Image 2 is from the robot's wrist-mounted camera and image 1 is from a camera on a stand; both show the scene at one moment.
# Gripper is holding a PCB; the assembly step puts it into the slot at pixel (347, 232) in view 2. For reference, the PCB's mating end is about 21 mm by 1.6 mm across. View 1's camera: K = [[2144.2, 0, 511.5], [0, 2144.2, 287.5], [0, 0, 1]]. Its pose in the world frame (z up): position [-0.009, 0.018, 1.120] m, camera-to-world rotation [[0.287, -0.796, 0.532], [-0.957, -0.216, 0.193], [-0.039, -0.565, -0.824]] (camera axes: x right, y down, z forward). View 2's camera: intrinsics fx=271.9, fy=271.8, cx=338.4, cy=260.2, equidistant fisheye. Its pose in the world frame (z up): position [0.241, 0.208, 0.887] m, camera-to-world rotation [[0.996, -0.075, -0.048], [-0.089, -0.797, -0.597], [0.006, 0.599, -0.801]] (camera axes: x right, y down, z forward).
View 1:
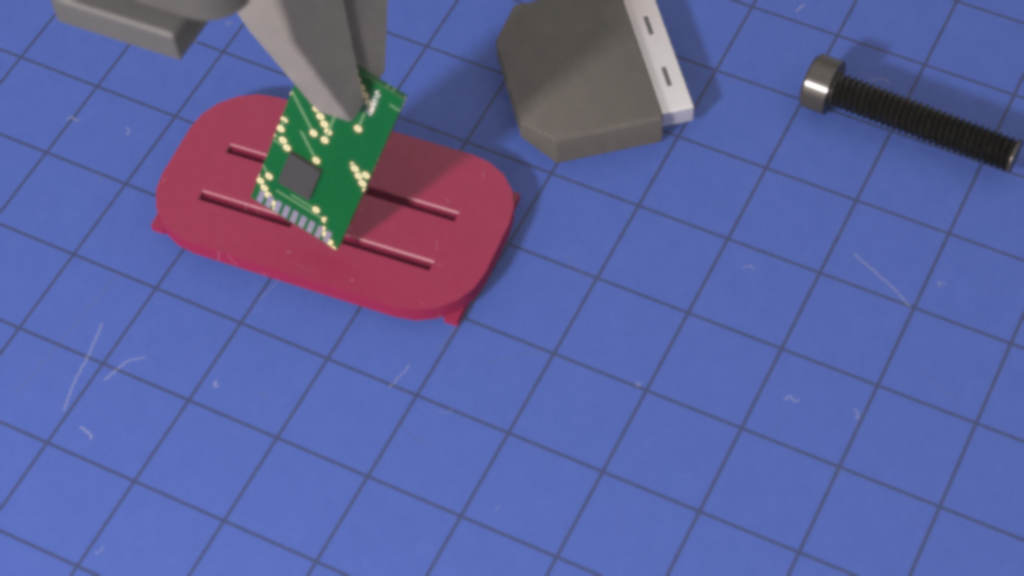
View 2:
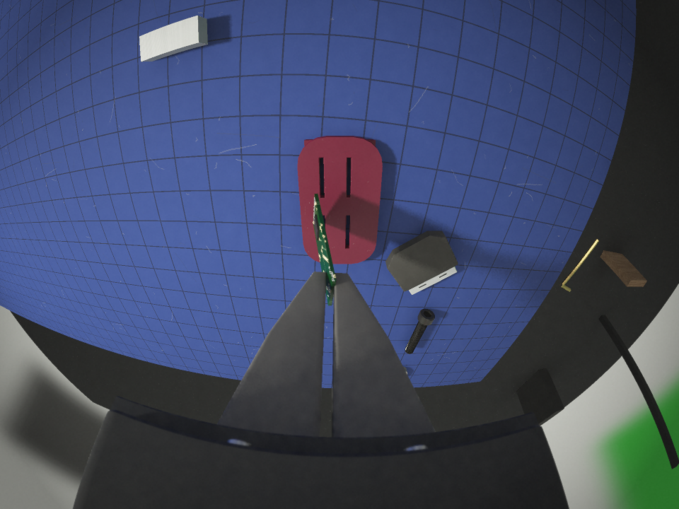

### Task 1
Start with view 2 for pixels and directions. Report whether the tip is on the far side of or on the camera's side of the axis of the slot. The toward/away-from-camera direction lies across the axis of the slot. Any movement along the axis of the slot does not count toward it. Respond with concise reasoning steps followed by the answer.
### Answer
View 2: tip at (315, 209), slot at (347, 232)
View 1: tip at (295, 222), slot at (409, 202)
Let g be the gap along the axis, d the offset away from view 2's camera, and s the offset to the right in view 2
s ≈ -17.5 mm
In view 2 it looks -13.0 mm out along the axis: 0.52 g + 0.85 d + 0.1 s = -13.0
In view 1 it looks -0.9 mm out along the axis: 0.6 g - 0.42 d + 0.68 s = -0.9
Solving: g = 6.3 mm, d = -17.1 mm
Answer: camera's side
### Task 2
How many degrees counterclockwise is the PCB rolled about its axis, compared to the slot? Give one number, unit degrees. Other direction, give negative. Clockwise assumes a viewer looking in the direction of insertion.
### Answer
-4
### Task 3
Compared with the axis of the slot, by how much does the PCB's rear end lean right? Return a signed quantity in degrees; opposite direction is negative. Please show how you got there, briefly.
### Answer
Tip at (315, 209)
30 mm back along its center line: (324, 257)
If it were straight, that would be at (310, 241)
The difference has a component of 13.9 px right
At about 2.37 px/mm, that's 13.9 / 2.37 = 5.9 mm
Its rear end leans asin(5.9 / 30) = 11° that way, so its tip points left
Answer: +11
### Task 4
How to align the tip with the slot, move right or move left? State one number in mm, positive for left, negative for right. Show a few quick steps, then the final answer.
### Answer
Tip at (315, 209), slot at (347, 232)
Gap along the axis ≈ 6.3 mm
Pushed straight in, it lands at (316, 203)
Its miss has a component of 32.7 px left
Scale that way ≈ 1.86 px/mm
Offset = 32.7 / 1.86 = 17.6 mm
Answer: -17.6
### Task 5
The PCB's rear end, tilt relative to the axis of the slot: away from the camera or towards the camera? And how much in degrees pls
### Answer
away, 18°
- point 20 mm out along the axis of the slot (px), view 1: (401, 143)
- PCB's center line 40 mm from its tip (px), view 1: (347, 97)
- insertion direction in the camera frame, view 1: [0.04, 0.57, 0.82]
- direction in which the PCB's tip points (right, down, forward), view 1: [-0.33, 0.58, 0.75]
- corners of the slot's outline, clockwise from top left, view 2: (346, 215), (350, 215), (349, 248), (345, 248)
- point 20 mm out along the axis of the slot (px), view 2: (349, 253)
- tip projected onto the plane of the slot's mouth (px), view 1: (299, 239)
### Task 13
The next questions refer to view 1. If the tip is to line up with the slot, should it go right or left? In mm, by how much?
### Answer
right, 24.0 mm
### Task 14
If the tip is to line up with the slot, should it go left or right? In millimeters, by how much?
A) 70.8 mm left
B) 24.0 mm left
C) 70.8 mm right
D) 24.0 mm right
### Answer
D
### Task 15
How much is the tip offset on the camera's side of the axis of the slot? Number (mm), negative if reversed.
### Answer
+4.9
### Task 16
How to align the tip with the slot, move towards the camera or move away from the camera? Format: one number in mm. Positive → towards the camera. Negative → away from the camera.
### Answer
-4.9
